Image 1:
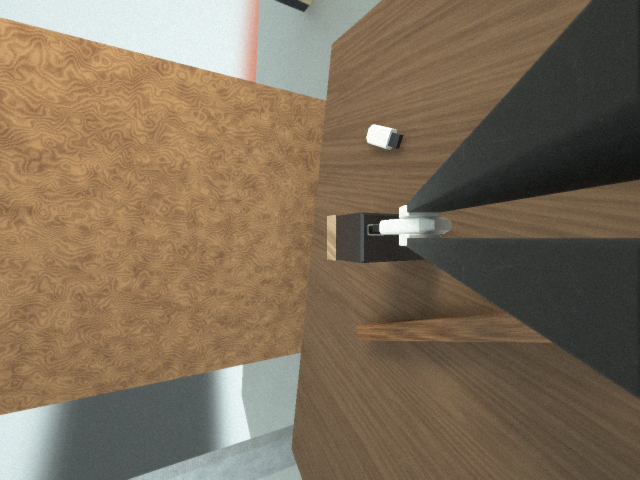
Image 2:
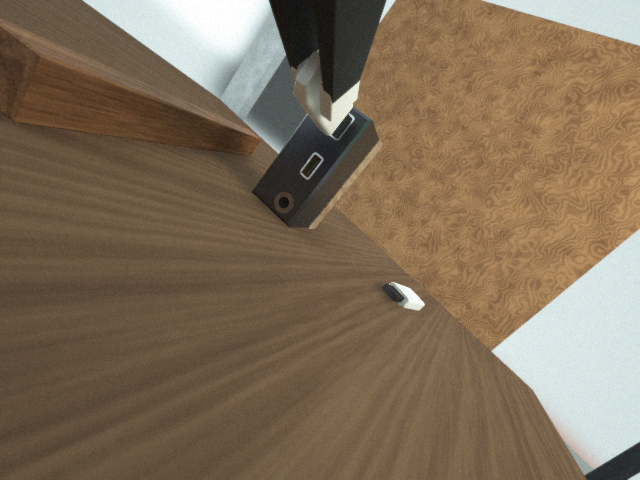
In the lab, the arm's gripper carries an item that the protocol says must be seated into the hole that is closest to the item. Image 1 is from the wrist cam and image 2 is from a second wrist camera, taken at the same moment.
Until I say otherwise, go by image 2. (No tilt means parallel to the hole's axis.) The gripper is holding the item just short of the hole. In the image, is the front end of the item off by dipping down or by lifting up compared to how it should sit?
down
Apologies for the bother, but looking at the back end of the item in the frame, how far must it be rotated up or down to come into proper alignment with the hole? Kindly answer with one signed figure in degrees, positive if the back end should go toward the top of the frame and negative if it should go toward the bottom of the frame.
-2°
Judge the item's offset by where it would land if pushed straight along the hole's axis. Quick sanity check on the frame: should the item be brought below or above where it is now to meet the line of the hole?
Above
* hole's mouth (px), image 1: (376, 229)
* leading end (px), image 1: (379, 228)
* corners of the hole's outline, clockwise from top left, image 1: (368, 225), (384, 226), (384, 233), (368, 233)
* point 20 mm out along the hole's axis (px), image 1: (397, 228)
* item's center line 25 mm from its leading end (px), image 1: (406, 226)
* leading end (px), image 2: (340, 126)
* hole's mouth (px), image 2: (341, 126)
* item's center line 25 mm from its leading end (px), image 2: (328, 103)
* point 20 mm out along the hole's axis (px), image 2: (331, 110)
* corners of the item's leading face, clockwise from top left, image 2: (345, 114), (351, 119), (336, 138), (330, 133)
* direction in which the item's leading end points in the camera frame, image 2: [0.29, -0.01, 0.96]
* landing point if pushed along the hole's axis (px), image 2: (341, 128)
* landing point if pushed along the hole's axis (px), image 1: (377, 228)
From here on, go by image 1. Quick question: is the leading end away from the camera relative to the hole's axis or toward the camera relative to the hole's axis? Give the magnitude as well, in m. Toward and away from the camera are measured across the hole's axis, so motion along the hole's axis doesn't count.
0.0008 m away
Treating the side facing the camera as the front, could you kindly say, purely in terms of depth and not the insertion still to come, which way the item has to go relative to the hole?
Toward the front
